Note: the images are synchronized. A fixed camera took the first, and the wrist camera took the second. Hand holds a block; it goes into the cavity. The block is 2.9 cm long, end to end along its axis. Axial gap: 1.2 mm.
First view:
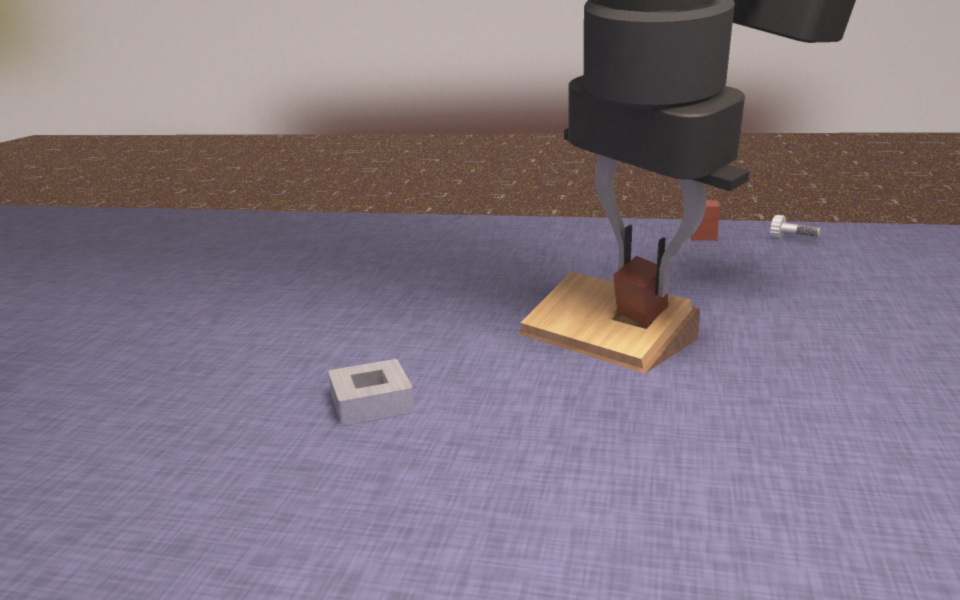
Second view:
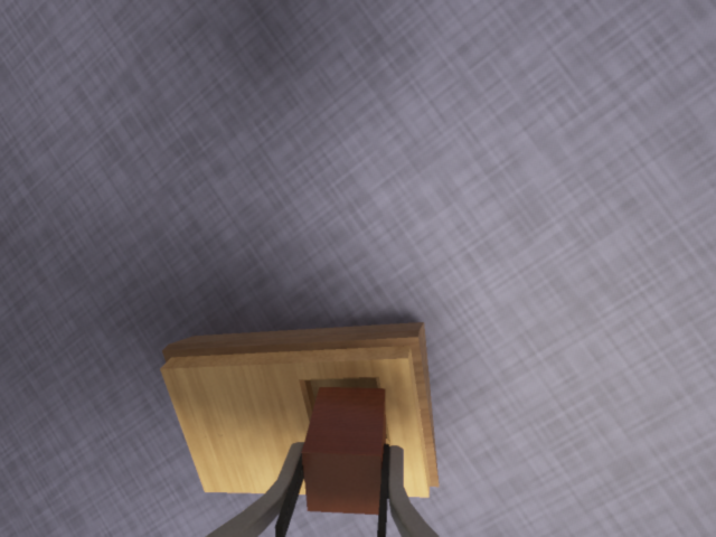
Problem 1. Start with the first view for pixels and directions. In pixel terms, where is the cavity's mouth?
(638, 310)

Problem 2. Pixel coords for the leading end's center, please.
(642, 309)

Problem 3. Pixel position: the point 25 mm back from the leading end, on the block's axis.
(639, 276)

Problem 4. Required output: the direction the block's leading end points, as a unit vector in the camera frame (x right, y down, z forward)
[0.19, 0.76, 0.62]

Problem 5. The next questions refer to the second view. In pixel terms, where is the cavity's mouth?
(345, 412)

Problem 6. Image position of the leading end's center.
(353, 414)

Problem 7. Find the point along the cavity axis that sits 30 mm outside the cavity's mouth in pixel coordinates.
(322, 484)

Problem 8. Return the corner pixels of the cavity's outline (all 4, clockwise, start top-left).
(303, 382), (375, 380), (386, 441), (317, 441)

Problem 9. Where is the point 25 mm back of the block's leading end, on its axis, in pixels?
(344, 473)

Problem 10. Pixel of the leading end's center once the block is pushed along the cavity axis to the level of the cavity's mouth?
(354, 412)

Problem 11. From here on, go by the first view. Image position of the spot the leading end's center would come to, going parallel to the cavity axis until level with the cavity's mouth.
(643, 311)

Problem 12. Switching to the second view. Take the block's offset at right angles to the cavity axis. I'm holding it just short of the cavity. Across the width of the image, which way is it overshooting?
To the right.

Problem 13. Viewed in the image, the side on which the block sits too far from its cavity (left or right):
Right

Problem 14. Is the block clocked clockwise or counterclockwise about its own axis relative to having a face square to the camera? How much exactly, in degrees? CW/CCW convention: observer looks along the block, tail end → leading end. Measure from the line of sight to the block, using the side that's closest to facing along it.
counterclockwise, 9 deg

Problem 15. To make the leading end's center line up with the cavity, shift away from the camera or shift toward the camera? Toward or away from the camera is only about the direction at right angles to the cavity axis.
away

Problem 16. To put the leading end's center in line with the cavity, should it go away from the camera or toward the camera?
away

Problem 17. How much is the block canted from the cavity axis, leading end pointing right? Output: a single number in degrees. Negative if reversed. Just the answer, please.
-5

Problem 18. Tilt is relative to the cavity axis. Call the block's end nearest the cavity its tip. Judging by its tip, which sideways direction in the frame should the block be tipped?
Right

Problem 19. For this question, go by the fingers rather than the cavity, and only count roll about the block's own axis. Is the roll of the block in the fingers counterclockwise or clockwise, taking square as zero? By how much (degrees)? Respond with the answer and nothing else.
0 deg

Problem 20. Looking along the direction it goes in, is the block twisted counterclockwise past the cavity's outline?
No.

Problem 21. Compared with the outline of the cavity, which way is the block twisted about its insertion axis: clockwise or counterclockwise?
It's twisted clockwise.

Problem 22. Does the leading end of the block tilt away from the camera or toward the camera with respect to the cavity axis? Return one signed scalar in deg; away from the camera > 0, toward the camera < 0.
2

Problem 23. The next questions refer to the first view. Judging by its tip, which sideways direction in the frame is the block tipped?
Left
